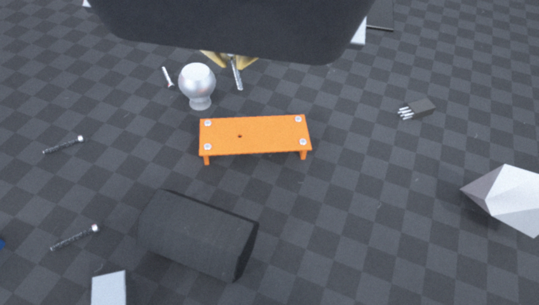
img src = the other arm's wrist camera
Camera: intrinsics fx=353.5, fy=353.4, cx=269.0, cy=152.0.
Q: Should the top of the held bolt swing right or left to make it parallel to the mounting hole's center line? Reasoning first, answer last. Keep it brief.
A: Tip at (240, 88)
20 mm back along its center line: (234, 62)
If it were straight, that would be at (239, 61)
The difference has a component of 5.8 px left
At about 1.79 px/mm, that's 5.8 / 1.79 = 3.2 mm
Its top leans asin(3.2 / 20) = 9° that way, so its tip points right
So: right
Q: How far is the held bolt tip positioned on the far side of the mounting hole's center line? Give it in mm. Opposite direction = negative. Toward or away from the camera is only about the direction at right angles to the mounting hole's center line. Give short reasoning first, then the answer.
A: Tip at (240, 88), mounting hole at (239, 135)
Gap along the axis ≈ 40.2 mm
Pushed straight in, it lands at (241, 132)
Its miss has a component of 3.7 px away from the camera
Scale that way ≈ 1.09 px/mm
Offset = 3.7 / 1.09 = 3.4 mm
So: 3.4
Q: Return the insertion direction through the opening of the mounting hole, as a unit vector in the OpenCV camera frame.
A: [-0.04, 0.61, 0.79]
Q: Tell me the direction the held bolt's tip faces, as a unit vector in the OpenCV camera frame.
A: [0.12, 0.60, 0.79]
